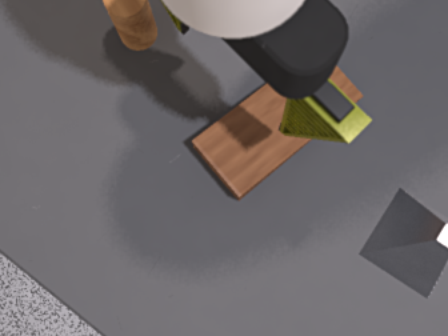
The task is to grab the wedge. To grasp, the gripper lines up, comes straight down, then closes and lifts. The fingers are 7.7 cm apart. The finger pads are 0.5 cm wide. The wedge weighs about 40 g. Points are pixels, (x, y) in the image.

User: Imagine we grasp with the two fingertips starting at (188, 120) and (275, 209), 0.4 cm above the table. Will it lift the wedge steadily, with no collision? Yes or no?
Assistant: Yes
